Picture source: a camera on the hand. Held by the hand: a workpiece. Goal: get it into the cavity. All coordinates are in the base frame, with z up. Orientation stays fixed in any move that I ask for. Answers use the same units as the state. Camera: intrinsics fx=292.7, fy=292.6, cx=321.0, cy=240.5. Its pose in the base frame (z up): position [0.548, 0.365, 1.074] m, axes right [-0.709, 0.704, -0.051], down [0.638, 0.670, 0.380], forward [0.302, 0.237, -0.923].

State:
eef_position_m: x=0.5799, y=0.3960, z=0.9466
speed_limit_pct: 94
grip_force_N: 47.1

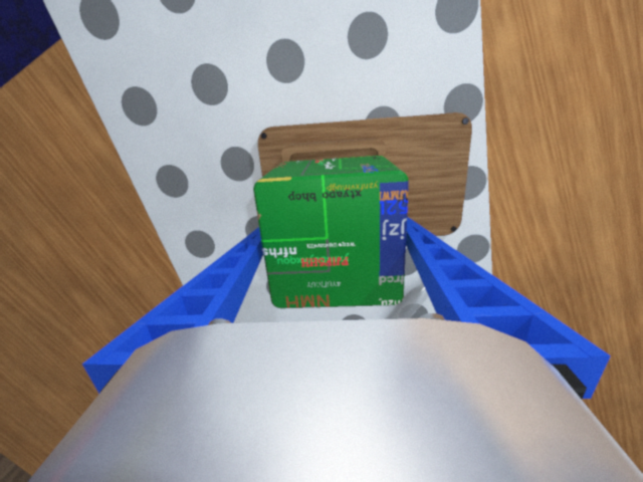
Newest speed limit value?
94%
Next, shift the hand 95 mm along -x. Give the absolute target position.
x=0.4849, y=0.3960, z=0.9466
